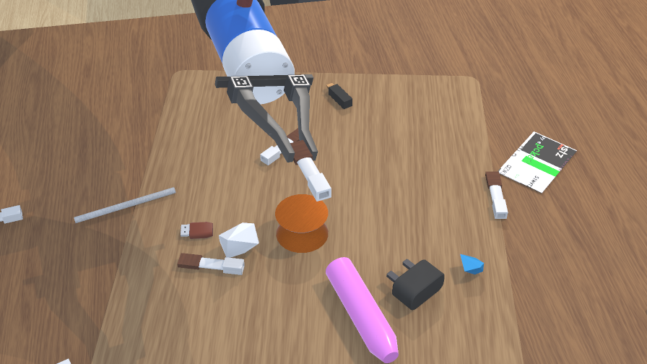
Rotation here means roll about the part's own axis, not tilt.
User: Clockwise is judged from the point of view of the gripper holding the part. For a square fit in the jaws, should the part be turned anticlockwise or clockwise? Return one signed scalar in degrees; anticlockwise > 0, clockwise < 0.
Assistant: 13
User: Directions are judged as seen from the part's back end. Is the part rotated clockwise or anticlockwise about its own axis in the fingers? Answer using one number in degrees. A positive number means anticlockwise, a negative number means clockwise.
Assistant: -13
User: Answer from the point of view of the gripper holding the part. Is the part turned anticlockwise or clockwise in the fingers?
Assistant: clockwise
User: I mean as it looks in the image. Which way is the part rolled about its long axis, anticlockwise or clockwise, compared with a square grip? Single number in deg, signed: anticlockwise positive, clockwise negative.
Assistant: 13
